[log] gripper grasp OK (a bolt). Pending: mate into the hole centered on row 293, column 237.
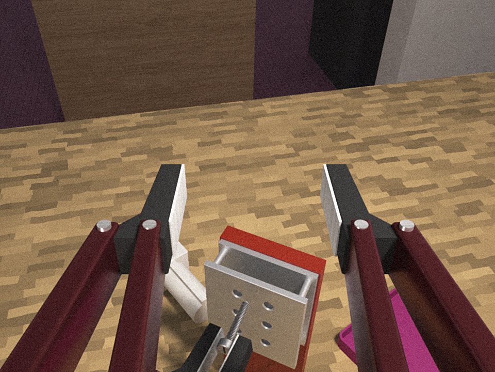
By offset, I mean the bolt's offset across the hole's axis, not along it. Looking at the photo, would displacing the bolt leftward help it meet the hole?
Yes

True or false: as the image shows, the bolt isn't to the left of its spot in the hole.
True

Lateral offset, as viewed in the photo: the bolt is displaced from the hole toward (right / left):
Right

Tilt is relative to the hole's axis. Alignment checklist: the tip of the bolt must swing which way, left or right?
right

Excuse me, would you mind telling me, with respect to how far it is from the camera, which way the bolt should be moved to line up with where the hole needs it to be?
Farther from the camera

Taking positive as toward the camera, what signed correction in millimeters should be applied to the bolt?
-7.5 mm

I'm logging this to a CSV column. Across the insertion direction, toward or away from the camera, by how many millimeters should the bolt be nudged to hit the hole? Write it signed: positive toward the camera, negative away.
-7.5
